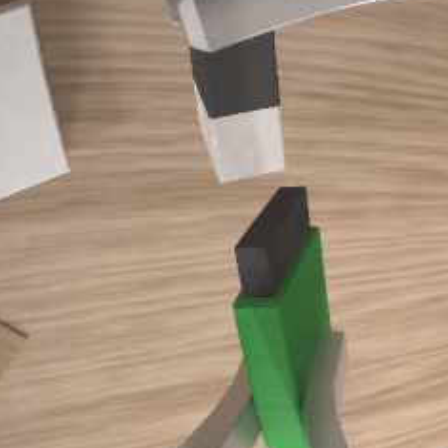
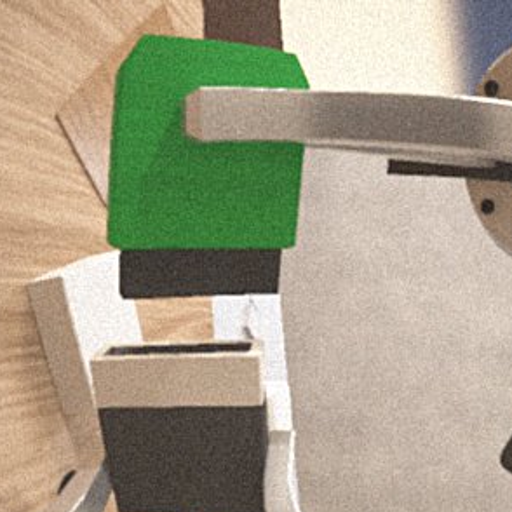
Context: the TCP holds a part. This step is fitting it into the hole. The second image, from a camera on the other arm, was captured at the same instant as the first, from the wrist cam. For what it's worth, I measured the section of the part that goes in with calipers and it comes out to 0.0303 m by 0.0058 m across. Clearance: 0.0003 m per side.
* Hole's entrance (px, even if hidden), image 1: (237, 143)
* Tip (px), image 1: (273, 212)
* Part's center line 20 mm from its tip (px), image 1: (287, 308)
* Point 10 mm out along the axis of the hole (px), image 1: (245, 193)
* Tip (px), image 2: (199, 293)
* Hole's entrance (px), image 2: (176, 348)
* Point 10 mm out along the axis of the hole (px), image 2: (172, 301)
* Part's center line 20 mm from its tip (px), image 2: (205, 187)
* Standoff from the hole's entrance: 12.1 mm
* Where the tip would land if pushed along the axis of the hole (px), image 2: (204, 354)
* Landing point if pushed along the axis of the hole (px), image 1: (265, 149)
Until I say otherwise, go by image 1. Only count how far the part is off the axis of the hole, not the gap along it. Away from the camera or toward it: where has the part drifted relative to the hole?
Toward it
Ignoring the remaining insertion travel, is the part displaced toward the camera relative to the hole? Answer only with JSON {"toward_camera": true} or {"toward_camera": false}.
{"toward_camera": true}
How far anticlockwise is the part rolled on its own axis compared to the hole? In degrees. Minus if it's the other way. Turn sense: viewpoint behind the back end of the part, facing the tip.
+26
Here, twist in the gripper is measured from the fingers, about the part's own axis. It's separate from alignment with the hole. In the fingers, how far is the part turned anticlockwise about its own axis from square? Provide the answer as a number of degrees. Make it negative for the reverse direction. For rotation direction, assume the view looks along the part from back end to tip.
0
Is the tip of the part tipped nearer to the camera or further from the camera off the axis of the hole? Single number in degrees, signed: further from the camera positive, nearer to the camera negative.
+6
